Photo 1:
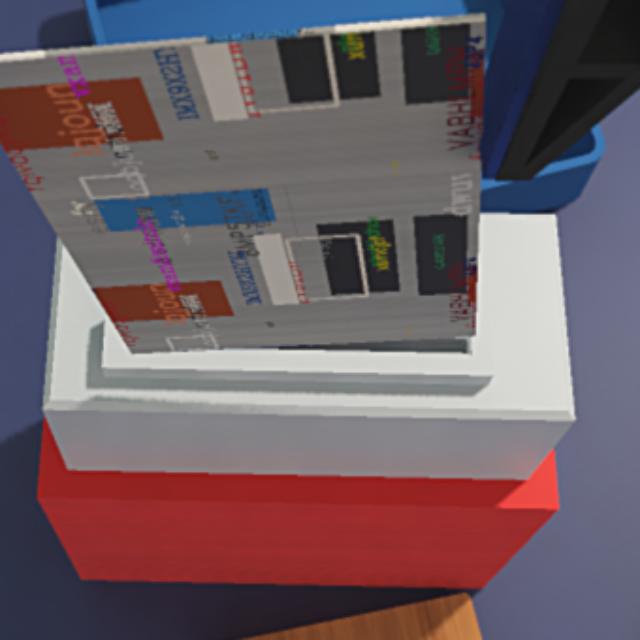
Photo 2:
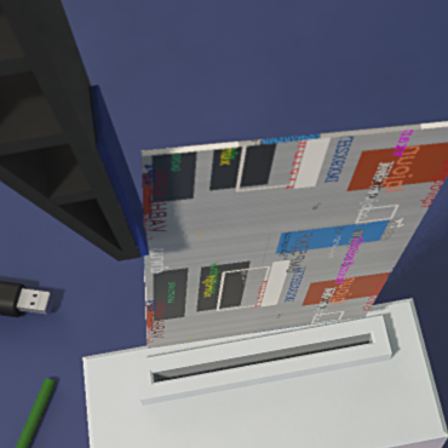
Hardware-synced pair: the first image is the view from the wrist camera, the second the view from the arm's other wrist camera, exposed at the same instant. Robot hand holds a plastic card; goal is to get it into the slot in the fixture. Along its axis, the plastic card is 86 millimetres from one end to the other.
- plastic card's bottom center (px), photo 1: [300, 343]
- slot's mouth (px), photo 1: [297, 341]
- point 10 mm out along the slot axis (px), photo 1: [300, 319]
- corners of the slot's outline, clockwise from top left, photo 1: [128, 329], [467, 336], [468, 352], [127, 345]
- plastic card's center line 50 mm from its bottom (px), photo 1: [258, 200]
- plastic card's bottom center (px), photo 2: [259, 330]
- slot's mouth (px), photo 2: [263, 356]
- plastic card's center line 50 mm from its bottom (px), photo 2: [286, 239]
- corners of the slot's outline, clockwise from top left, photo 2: [152, 371], [371, 332], [373, 341], [153, 382]
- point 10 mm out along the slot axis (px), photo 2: [261, 343]
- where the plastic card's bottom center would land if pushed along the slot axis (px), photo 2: [260, 343]
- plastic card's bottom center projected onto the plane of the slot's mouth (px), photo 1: [298, 362]
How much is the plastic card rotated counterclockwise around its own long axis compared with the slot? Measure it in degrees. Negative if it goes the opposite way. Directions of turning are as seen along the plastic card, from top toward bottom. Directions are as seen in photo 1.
1
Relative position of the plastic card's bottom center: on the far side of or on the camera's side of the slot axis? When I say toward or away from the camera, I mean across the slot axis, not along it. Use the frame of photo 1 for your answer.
camera's side
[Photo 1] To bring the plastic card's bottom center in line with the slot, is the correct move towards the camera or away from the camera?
away
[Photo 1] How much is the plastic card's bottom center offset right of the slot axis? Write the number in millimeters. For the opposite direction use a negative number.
0.6
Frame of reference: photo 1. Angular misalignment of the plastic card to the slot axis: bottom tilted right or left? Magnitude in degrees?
right, 9 degrees
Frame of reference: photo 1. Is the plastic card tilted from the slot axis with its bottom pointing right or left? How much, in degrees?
right, 9 degrees
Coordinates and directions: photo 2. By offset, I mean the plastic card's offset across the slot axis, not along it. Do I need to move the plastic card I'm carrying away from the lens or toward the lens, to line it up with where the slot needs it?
I need to move it toward the lens.
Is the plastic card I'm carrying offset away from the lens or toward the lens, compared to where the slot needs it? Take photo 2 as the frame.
It's offset away from the lens.
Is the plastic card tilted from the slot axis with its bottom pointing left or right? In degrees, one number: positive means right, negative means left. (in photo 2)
-9
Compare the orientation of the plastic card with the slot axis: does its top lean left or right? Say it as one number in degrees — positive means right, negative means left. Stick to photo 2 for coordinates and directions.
9
